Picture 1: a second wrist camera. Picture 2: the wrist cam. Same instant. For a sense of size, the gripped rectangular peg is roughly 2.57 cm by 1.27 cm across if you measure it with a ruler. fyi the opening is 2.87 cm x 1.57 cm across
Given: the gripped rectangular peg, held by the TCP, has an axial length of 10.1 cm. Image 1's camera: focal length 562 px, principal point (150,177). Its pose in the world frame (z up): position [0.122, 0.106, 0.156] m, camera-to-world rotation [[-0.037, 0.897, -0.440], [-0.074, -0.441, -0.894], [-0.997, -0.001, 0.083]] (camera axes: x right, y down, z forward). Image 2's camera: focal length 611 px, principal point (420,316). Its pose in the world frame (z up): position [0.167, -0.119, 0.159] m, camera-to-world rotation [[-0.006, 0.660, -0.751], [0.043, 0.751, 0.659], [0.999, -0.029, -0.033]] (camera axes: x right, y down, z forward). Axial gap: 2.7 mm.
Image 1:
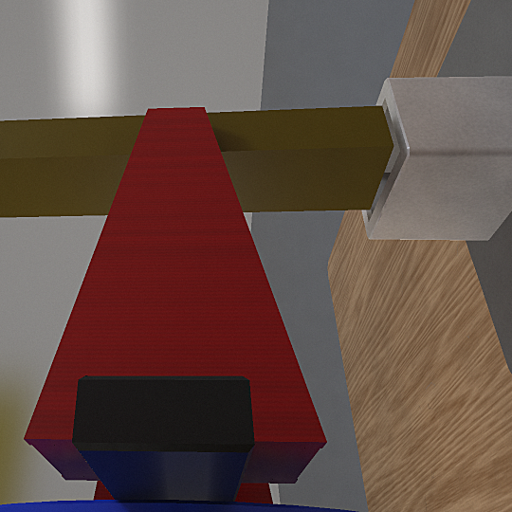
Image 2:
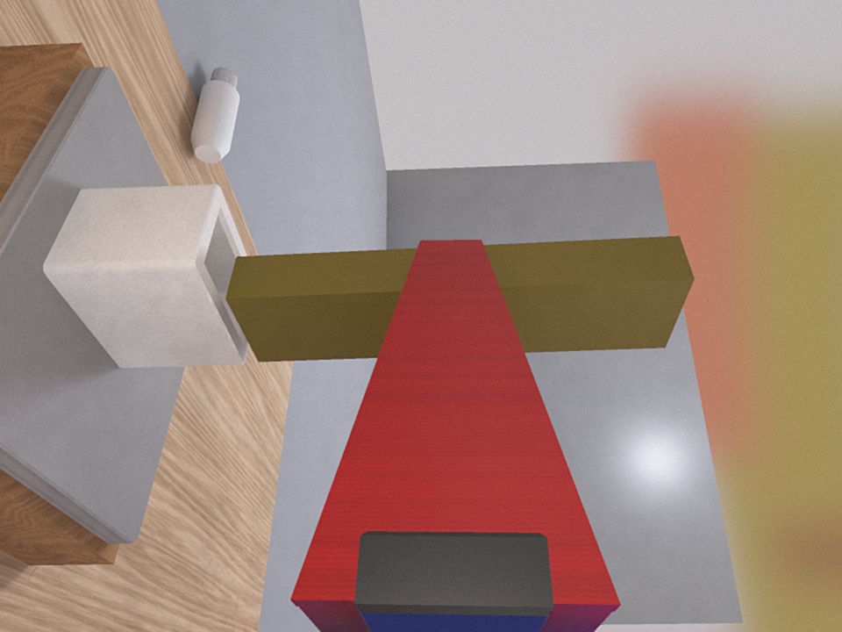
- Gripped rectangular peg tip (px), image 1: (375,160)
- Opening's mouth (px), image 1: (376,162)
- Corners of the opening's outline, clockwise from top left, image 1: (384,102), (398,150), (368,217), (359,172)
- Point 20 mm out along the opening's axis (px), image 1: (299,162)
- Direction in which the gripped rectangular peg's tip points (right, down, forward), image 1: [0.99, -0.03, -0.10]
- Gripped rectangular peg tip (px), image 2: (247,311)
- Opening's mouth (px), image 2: (232,278)
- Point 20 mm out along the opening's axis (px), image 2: (315,276)
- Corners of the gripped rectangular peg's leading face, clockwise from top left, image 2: (236,256), (266,322), (258,362), (225,298)
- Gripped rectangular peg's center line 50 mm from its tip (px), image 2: (452,303)
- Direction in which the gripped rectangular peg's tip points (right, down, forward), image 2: [-1.00, 0.04, 0.07]
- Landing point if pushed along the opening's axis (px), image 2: (237,311)
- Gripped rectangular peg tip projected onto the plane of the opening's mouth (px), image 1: (387,160)
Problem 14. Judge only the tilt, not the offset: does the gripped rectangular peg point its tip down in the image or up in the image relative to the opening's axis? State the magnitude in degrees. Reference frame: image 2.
Down, 0.7°
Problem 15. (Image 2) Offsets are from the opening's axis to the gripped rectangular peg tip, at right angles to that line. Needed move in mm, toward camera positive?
2 mm
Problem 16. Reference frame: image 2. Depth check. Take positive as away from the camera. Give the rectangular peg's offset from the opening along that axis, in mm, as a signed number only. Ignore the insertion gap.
+2
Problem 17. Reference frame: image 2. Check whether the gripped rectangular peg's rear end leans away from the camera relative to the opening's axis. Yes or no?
No
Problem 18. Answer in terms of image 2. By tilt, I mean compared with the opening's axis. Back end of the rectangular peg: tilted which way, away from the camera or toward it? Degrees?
Toward the camera, 1.8°
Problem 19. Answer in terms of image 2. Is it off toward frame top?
No
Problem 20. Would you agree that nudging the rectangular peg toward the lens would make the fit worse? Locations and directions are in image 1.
Yes
